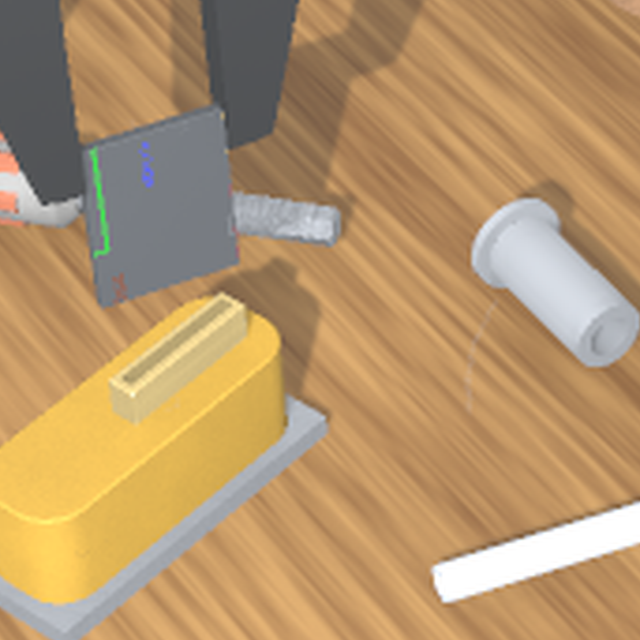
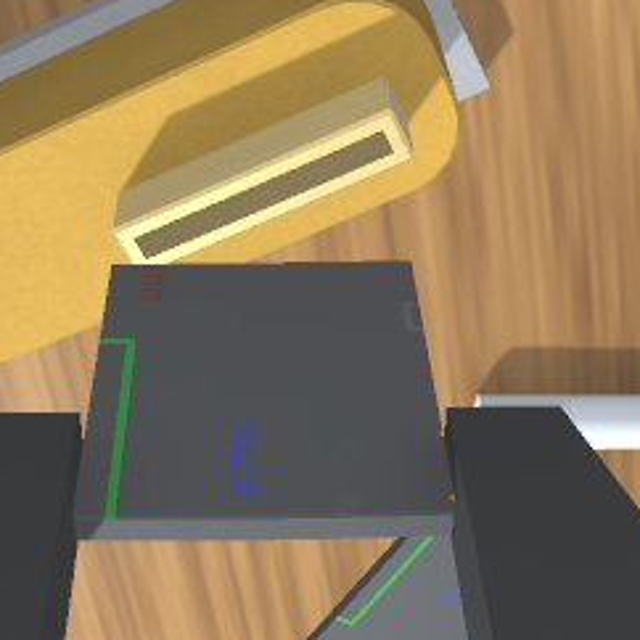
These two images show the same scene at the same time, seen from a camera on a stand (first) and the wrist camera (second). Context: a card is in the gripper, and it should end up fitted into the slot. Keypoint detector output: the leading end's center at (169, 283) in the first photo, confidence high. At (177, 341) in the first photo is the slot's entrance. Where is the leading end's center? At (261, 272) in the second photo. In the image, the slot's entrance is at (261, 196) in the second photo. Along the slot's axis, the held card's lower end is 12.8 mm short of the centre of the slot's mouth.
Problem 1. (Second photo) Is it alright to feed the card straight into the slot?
Not yet. Roll the card 25 deg anticlockwise, as seen from its back end. Then push it straight in.
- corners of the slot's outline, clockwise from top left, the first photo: (120, 378), (221, 298), (232, 304), (131, 385)
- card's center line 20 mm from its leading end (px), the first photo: (156, 187)
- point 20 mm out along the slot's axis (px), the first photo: (166, 249)
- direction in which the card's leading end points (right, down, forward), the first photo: [0.01, 0.69, 0.72]
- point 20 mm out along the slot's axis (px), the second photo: (264, 320)
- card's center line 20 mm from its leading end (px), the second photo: (263, 418)
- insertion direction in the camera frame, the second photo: [0.00, -0.40, 0.91]
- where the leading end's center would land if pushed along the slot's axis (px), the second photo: (259, 197)
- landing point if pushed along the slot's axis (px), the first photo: (176, 341)
